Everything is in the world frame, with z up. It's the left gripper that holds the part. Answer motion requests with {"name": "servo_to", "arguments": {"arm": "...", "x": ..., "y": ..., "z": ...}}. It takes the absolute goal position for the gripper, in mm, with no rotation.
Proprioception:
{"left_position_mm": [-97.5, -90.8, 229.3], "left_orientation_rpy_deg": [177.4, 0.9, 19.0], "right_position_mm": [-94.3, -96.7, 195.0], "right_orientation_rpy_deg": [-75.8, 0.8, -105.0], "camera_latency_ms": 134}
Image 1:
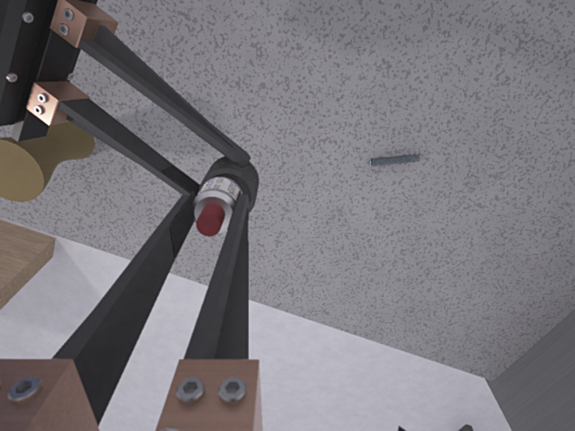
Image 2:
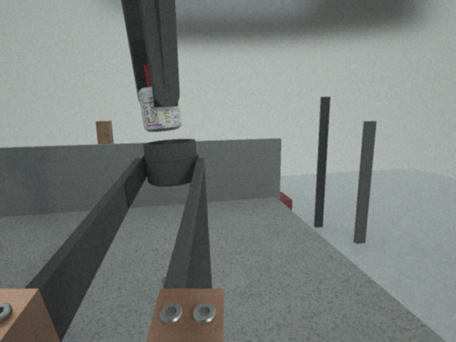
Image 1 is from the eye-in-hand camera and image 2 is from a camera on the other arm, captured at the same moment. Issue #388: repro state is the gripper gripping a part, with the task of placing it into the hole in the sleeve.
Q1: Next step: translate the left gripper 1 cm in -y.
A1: {"name": "servo_to", "arguments": {"arm": "left", "x": -97.5, "y": -100.8, "z": 229.3}}
